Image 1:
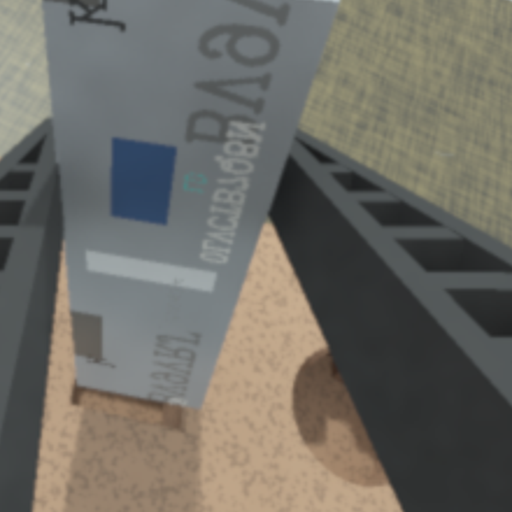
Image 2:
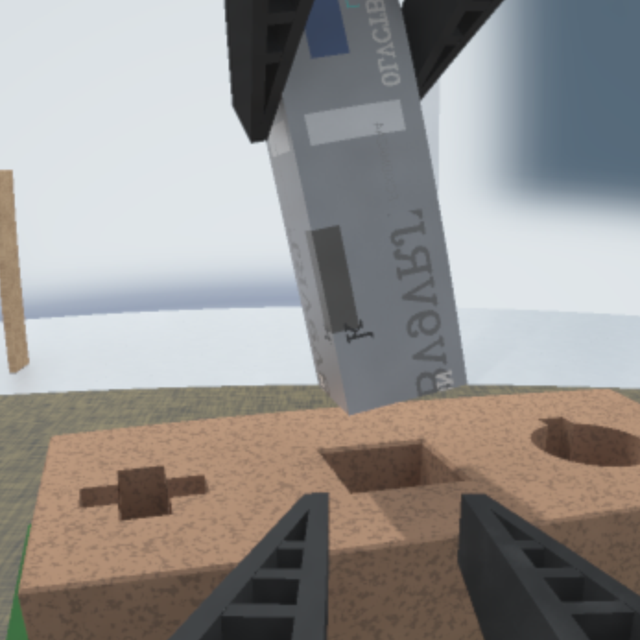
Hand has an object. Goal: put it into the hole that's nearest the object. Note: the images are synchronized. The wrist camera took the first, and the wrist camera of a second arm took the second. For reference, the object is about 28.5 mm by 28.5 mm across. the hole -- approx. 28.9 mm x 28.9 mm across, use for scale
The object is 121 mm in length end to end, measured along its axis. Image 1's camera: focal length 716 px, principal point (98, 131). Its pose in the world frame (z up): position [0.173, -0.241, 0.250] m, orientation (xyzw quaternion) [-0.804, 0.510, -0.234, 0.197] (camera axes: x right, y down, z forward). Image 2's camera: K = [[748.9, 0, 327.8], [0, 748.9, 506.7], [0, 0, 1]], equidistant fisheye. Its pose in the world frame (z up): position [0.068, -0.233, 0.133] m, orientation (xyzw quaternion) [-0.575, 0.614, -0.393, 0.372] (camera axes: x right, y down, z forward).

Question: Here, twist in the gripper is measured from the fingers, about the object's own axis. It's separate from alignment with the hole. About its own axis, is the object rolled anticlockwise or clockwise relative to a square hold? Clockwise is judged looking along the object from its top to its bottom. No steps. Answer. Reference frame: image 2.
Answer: clockwise
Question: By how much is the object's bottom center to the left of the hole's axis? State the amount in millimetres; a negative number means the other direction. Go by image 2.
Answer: 0.8
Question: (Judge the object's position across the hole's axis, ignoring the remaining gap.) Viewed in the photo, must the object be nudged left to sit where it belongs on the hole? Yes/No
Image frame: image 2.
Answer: No
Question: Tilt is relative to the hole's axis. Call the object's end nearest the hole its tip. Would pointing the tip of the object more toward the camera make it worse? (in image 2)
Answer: No
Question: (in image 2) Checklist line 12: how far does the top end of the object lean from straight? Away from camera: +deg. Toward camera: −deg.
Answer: -2°
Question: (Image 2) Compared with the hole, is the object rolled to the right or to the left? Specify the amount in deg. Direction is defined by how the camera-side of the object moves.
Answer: left, 1°
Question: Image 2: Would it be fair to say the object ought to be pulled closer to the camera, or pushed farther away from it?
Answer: pushed
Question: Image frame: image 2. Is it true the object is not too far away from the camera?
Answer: Yes
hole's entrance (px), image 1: (134, 359)
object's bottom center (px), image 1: (147, 337)
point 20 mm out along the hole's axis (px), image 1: (152, 335)
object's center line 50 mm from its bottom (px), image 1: (160, 231)
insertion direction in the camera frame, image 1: [-0.18, 0.55, 0.81]
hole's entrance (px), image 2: (390, 463)
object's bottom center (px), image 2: (389, 384)
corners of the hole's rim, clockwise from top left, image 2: (320, 450), (421, 440), (466, 478), (352, 491)
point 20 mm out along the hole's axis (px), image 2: (392, 386)
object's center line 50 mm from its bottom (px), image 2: (349, 177)
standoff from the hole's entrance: 20.9 mm
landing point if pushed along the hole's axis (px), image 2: (387, 465)
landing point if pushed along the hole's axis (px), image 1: (129, 363)
